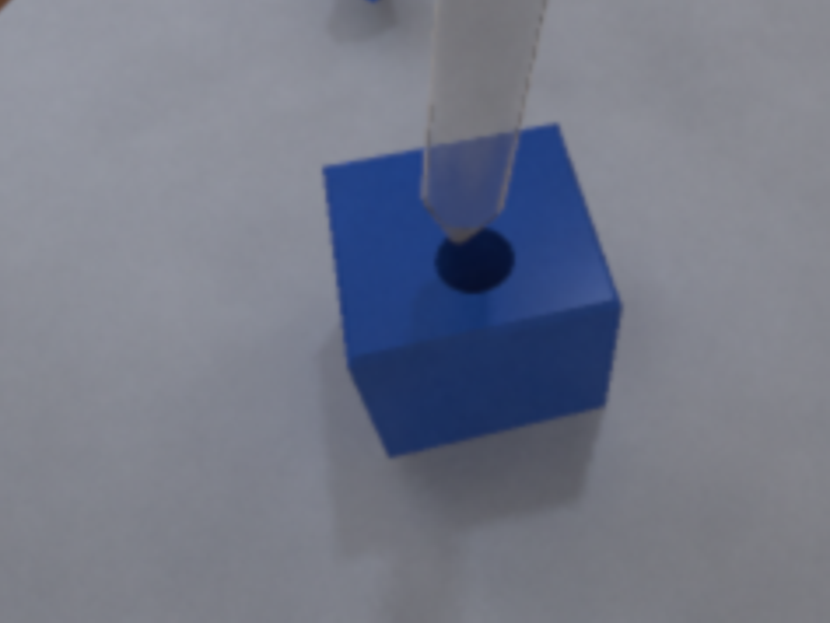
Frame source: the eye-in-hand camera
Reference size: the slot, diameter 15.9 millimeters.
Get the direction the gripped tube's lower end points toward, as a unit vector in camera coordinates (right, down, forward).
[-0.16, 0.54, 0.82]

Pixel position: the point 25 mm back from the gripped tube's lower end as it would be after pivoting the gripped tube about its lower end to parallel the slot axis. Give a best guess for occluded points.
(445, 148)

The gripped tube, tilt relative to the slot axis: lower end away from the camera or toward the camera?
away

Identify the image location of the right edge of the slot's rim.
(514, 254)

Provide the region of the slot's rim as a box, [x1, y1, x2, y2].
[434, 226, 514, 293]

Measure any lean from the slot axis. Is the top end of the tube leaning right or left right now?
Right

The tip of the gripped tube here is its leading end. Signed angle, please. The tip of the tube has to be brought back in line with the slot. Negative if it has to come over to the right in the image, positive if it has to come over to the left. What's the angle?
-9°

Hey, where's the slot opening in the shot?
(474, 259)

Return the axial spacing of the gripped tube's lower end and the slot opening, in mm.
9.1

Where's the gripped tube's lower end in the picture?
(457, 234)

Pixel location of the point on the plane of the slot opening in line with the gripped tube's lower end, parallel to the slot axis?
(461, 260)

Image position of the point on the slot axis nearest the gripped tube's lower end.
(471, 233)
